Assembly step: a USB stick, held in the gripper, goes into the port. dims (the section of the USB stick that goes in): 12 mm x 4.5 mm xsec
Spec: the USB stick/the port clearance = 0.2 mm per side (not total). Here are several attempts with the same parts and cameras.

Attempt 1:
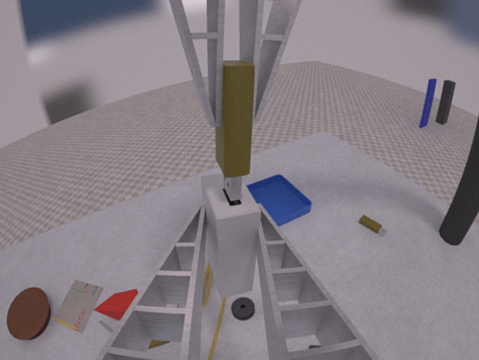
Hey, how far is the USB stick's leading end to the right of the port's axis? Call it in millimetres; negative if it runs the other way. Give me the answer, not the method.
0.0

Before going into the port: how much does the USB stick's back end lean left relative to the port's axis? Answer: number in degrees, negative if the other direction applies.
0

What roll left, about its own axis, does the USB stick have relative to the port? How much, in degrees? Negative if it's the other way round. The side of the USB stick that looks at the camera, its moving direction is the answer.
0
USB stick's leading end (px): (231, 191)

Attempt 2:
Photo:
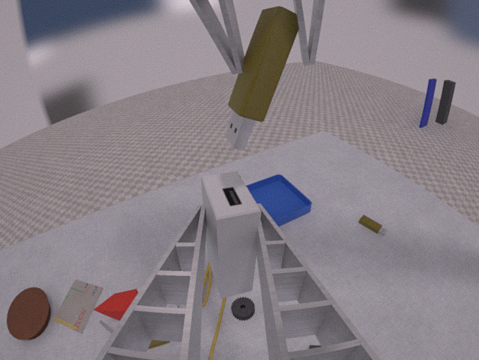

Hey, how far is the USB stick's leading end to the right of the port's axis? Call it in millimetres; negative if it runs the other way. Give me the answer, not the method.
+0.6

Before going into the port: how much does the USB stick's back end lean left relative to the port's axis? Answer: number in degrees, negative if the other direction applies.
-18

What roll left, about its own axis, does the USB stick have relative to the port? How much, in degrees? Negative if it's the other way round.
0
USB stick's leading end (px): (234, 143)

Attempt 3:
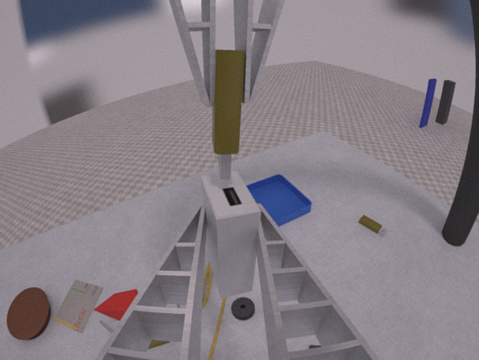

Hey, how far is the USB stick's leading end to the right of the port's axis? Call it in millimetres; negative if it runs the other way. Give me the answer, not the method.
-3.3

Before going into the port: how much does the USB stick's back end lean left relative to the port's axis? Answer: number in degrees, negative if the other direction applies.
-2

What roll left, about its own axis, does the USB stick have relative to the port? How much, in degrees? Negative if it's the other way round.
+9
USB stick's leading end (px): (224, 172)

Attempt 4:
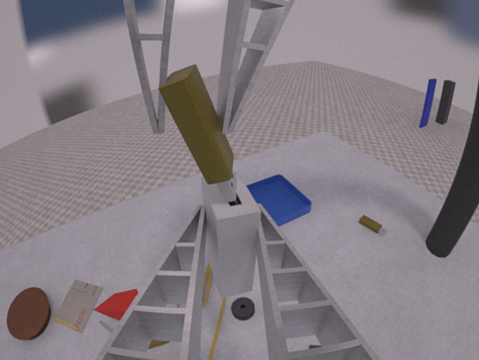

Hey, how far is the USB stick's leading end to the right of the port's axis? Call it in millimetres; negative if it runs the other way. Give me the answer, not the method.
-0.1

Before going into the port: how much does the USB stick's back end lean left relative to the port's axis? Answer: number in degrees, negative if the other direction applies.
+19

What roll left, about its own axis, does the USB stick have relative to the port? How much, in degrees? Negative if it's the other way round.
+22
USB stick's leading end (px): (231, 191)

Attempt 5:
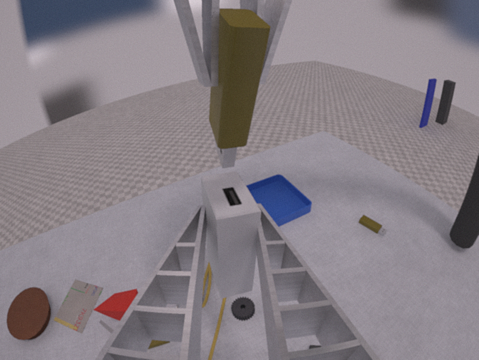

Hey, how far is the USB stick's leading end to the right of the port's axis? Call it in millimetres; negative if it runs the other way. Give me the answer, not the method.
-2.9

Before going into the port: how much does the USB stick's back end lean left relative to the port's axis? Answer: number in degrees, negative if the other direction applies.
-5

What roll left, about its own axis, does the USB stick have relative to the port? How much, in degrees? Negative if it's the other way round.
0
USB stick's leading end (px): (224, 155)
